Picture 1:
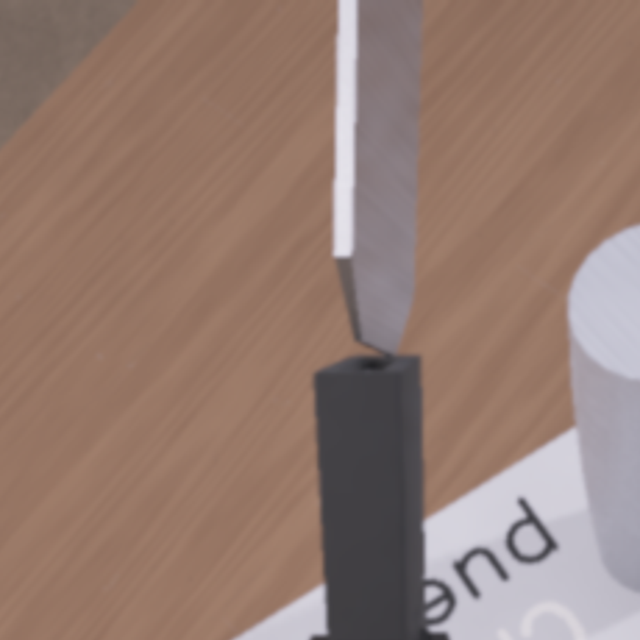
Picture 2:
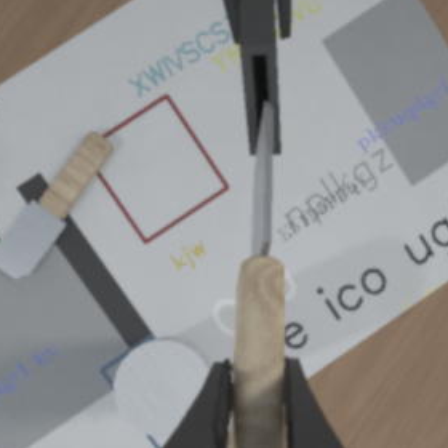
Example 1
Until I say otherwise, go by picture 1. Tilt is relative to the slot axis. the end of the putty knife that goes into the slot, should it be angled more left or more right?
right

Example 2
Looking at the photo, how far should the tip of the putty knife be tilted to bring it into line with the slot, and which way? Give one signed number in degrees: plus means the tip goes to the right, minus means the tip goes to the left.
3°

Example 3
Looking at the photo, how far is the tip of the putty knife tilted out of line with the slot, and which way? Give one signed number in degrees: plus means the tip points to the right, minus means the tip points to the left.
-3°

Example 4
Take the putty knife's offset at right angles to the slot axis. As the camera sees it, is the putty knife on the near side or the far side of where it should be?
the far side

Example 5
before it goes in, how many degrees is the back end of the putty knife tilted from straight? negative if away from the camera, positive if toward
-10°
